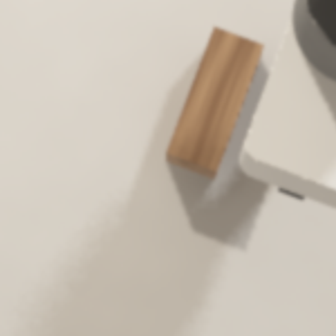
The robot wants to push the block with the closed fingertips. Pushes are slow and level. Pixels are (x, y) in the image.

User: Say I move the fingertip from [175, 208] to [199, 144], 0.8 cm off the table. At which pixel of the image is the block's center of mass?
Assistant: [214, 103]

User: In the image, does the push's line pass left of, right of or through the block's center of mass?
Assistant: Through it

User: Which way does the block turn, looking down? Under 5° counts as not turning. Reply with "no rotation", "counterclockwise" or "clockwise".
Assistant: no rotation
